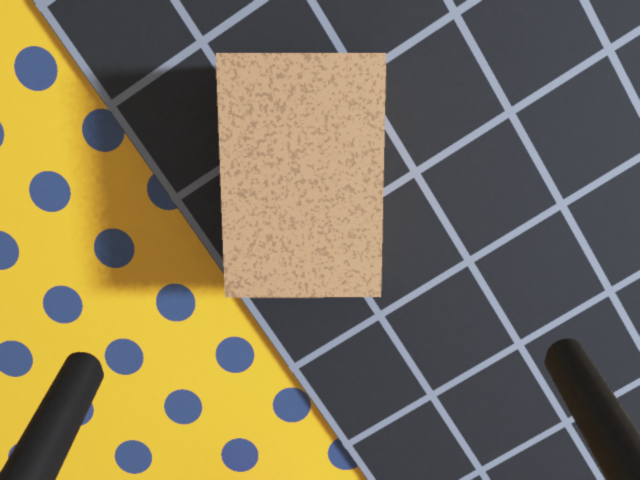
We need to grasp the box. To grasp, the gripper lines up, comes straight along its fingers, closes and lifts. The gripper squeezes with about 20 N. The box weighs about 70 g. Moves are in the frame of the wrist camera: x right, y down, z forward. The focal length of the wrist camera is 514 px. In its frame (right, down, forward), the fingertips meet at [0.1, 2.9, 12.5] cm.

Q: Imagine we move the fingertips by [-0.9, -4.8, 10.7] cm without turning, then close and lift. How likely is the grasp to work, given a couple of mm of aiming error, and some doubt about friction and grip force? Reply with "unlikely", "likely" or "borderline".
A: borderline
